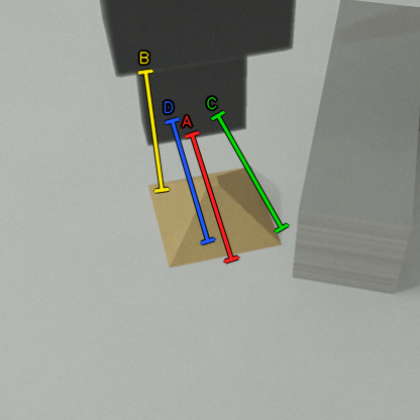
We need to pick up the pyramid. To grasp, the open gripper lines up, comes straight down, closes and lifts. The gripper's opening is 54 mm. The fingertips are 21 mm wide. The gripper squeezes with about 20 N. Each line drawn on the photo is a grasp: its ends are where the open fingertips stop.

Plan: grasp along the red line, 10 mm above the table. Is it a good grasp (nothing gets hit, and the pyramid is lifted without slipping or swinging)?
No.
